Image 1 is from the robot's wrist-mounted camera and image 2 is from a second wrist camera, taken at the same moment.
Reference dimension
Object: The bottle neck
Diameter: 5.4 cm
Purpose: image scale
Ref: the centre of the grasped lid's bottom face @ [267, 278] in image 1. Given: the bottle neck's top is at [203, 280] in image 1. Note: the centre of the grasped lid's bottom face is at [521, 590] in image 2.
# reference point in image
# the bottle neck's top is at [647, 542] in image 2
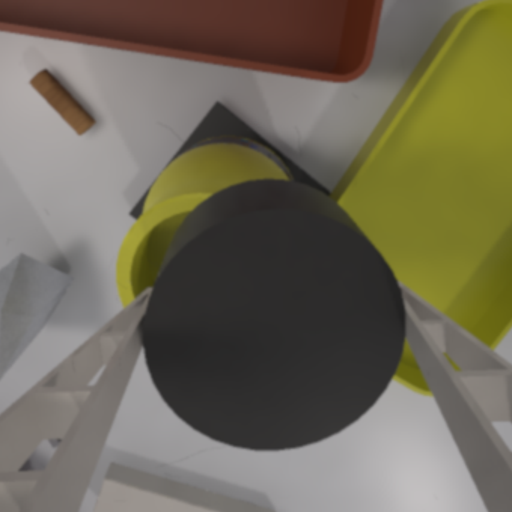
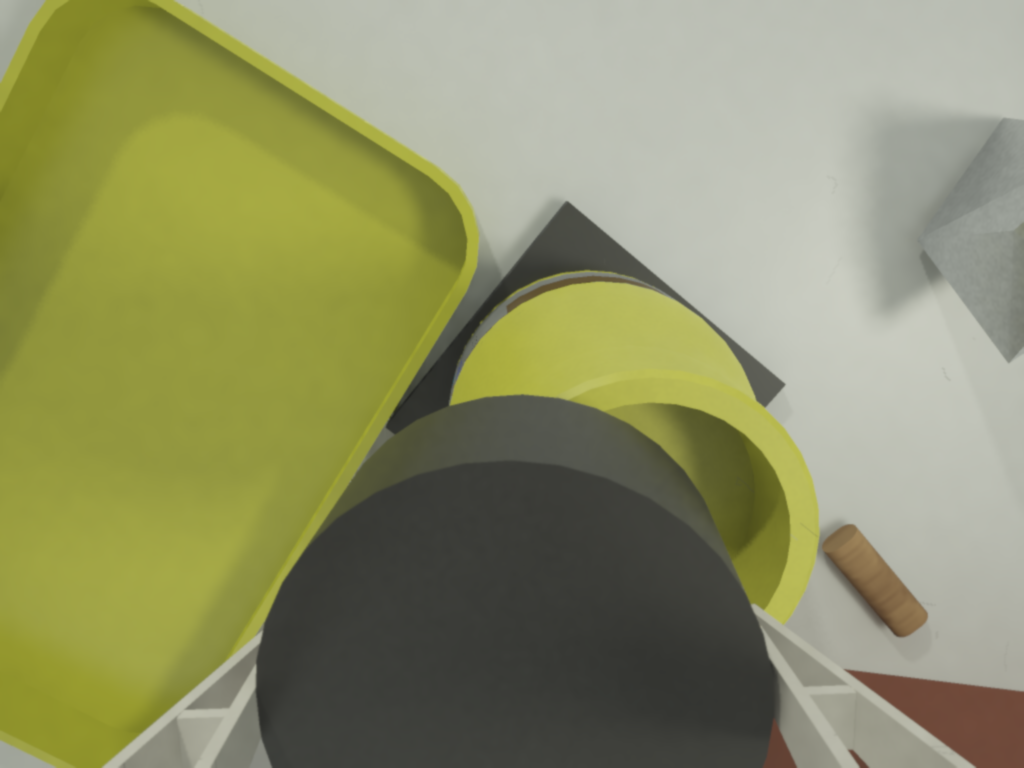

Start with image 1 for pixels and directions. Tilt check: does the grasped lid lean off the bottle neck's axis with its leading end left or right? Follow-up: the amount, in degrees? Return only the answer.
left, 5 deg

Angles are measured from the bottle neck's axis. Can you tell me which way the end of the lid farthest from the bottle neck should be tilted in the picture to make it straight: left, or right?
Left

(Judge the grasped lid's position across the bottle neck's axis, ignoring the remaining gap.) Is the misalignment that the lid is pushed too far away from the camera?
No

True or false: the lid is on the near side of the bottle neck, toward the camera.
True
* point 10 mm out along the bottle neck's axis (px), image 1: [198, 295]

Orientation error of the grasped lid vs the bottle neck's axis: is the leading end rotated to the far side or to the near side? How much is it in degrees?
far side, 1 deg

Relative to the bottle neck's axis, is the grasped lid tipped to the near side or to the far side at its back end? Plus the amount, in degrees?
near side, 1 deg
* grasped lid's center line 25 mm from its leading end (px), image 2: [512, 685]
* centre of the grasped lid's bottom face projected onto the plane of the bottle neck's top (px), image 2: [519, 568]
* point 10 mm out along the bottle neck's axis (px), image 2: [660, 570]
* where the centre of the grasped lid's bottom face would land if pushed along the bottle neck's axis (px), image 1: [268, 268]
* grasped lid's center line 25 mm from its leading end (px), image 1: [275, 325]

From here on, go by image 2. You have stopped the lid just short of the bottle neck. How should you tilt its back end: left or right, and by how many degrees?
Right, 5°
